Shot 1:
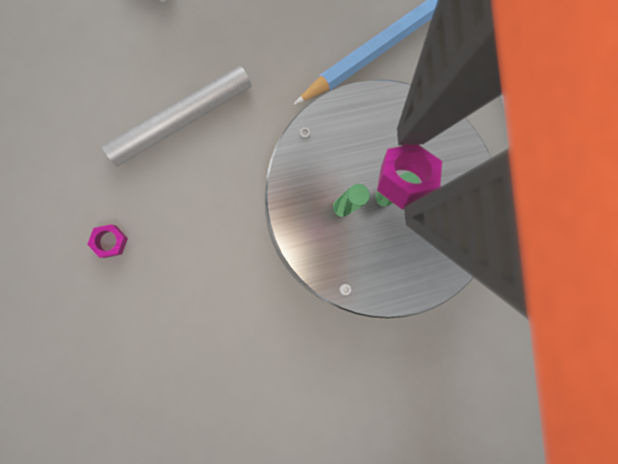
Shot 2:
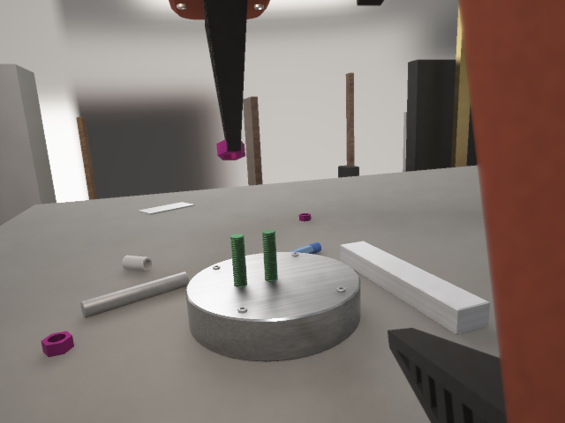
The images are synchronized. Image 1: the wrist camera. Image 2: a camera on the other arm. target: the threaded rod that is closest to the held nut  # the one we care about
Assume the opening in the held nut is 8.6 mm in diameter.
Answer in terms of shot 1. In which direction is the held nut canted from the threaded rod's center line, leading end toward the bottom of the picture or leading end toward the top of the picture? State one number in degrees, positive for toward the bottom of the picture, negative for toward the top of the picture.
24

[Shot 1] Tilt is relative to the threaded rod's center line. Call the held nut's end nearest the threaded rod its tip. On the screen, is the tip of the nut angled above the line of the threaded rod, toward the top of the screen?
No

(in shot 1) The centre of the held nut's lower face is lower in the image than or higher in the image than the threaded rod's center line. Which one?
lower

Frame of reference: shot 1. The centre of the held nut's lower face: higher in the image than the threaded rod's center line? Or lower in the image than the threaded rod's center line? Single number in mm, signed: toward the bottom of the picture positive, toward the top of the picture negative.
5.6
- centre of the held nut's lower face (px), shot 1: [404, 184]
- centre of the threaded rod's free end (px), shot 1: [358, 194]
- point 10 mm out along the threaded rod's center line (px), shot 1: [366, 189]
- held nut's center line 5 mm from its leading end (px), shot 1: [411, 172]
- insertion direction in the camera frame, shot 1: [-0.12, 0.09, 0.99]
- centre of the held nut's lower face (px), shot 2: [231, 156]
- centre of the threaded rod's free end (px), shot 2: [237, 235]
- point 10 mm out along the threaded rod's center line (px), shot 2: [235, 218]
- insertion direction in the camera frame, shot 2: [0.04, 0.97, 0.22]
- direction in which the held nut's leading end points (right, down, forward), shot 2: [0.11, 0.98, -0.18]
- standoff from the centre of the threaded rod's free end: 44.4 mm
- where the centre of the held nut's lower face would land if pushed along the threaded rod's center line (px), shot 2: [237, 238]
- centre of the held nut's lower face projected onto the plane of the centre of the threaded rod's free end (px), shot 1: [360, 211]

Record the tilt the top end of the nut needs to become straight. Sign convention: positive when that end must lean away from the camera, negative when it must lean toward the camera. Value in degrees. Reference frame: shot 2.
-24°
